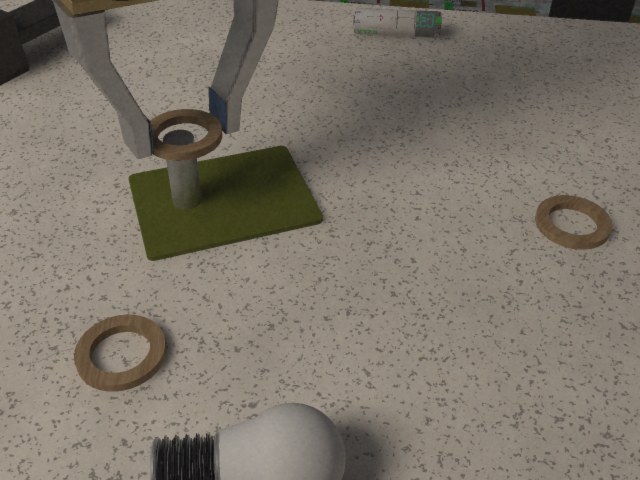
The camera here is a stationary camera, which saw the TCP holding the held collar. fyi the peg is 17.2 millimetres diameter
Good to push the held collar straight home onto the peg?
Yes. It's lined up and straight, so push it straight on.
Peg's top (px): (178, 138)
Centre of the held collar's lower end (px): (183, 137)
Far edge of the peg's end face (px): (177, 129)
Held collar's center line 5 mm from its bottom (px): (182, 130)
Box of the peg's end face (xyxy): [162, 129, 193, 147]
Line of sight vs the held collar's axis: 56°
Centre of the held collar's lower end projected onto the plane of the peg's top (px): (183, 140)
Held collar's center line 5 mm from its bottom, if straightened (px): (182, 130)
